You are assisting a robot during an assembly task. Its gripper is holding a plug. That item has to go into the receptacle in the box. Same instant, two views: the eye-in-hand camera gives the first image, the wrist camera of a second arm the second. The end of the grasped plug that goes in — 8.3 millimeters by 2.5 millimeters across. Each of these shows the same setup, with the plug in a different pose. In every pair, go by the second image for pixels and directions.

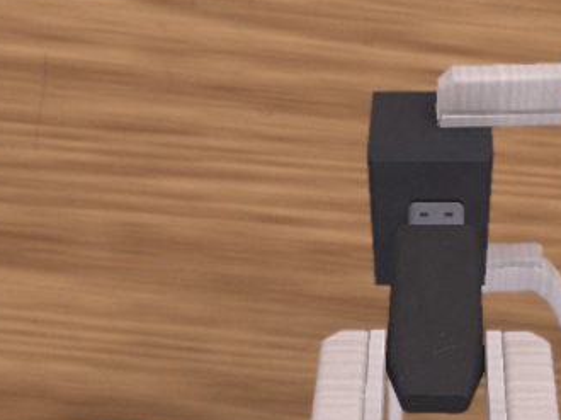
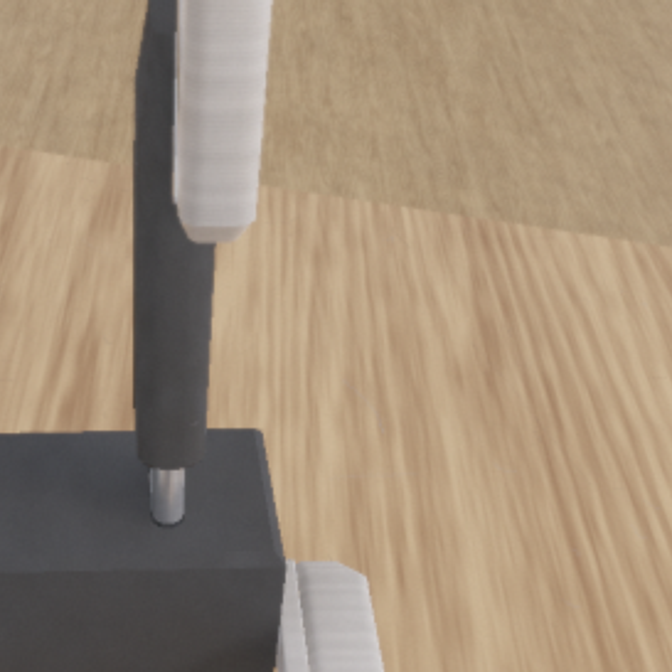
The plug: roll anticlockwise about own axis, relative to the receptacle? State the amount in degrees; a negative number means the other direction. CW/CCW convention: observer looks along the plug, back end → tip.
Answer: 0

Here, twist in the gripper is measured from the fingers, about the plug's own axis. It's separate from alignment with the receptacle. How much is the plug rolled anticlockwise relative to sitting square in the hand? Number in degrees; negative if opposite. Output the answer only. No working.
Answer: 0

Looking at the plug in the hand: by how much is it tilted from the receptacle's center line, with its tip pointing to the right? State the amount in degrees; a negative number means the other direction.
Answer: 0
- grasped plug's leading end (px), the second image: [165, 493]

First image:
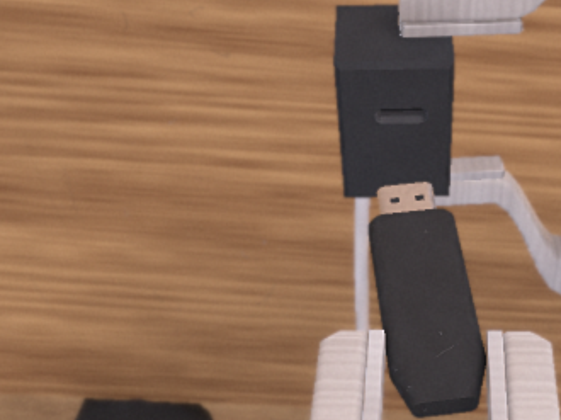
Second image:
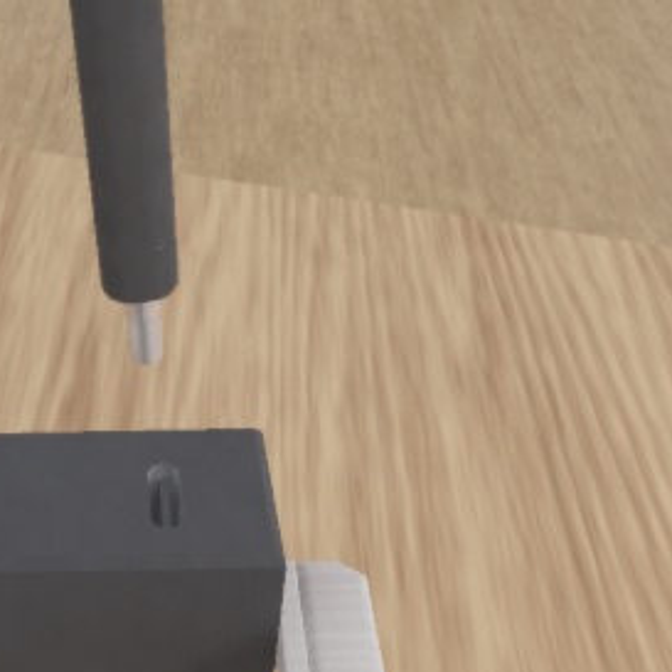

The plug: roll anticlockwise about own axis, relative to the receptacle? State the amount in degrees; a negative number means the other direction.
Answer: +1

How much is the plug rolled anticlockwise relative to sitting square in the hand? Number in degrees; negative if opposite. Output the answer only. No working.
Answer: 0

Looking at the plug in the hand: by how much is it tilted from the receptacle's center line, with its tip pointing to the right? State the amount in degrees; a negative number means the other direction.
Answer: +4
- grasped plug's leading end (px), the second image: [144, 332]

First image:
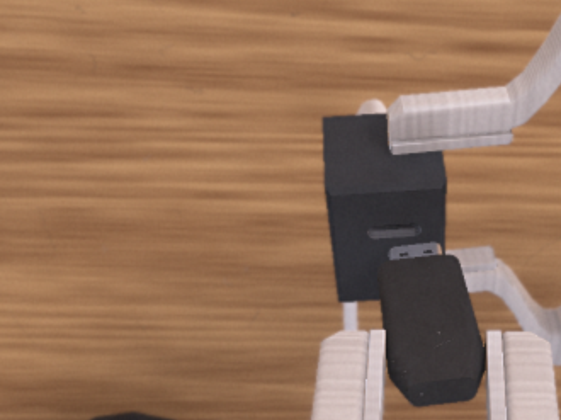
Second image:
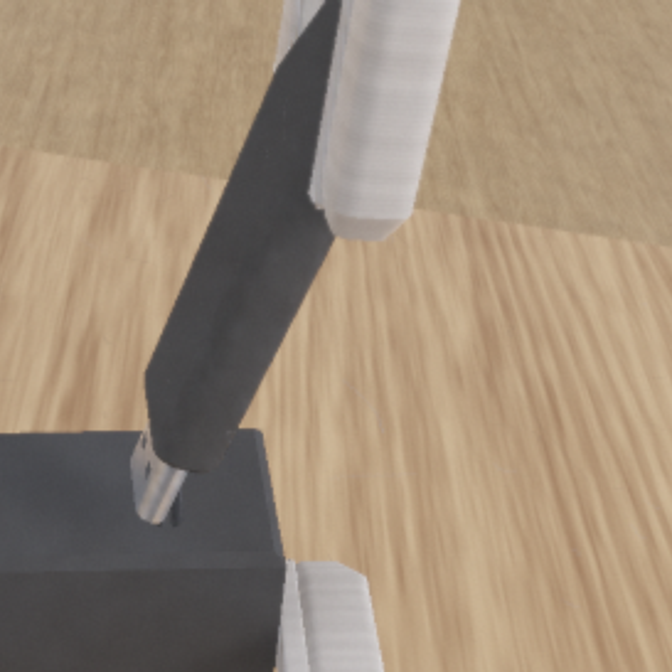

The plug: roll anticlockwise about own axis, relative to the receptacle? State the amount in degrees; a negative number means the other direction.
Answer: +3

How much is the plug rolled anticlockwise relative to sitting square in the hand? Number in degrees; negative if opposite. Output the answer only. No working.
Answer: +4

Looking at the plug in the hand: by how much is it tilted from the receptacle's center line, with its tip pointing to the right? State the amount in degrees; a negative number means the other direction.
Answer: -20
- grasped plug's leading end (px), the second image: [146, 490]

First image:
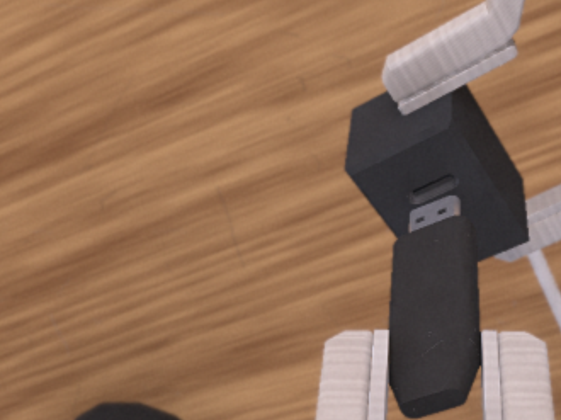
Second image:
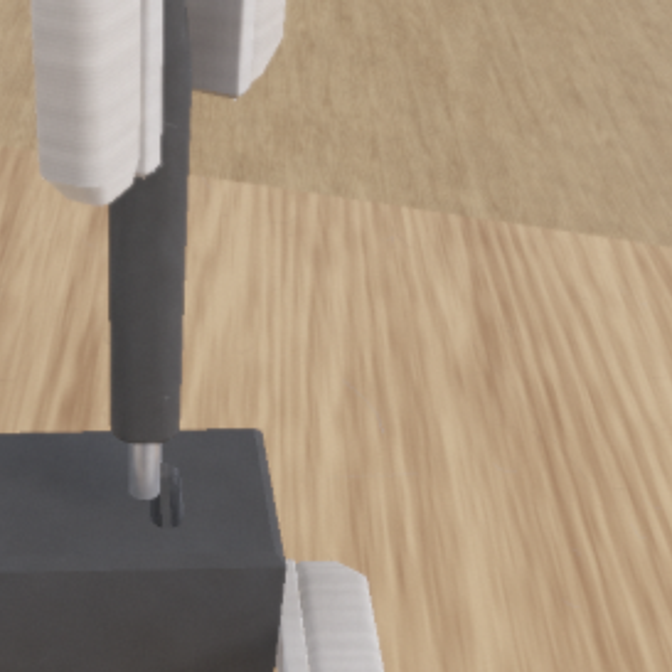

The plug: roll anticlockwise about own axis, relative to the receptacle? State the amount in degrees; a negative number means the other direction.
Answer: -4

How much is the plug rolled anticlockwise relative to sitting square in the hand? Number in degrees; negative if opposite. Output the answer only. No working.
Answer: +26

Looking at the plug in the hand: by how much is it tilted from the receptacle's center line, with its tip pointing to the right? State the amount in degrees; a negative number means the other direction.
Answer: 0
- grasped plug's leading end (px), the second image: [145, 470]
